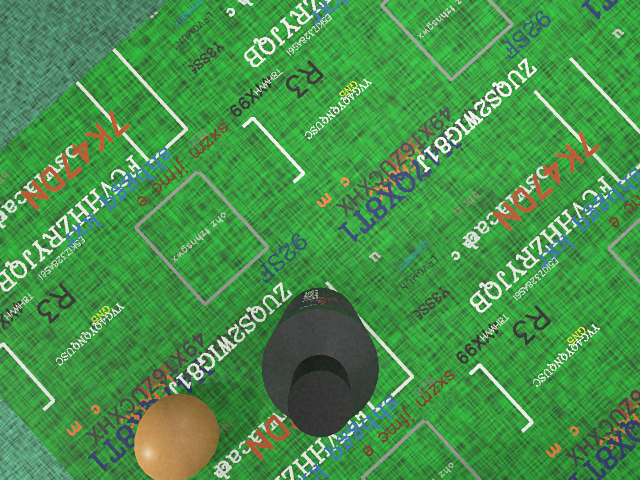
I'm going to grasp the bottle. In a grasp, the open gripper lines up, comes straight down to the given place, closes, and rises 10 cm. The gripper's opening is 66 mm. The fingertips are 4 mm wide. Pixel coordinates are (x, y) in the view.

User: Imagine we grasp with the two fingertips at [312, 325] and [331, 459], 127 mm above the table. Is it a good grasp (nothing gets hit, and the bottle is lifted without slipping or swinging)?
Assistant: Yes
